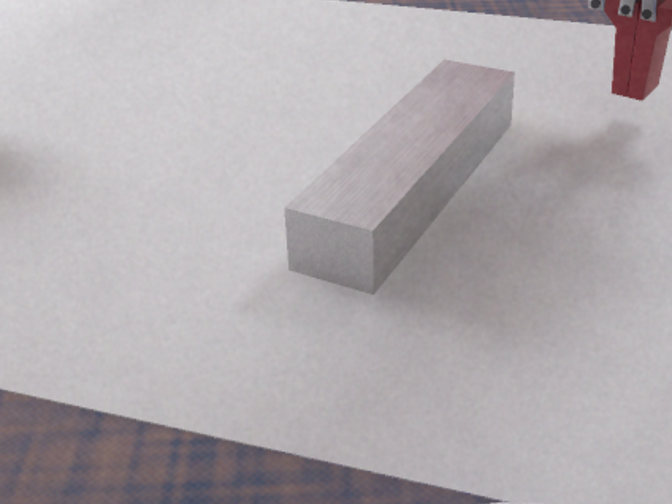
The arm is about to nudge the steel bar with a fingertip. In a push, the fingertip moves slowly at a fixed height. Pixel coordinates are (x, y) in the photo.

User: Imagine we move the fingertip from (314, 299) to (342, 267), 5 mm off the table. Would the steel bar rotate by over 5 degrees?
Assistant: No
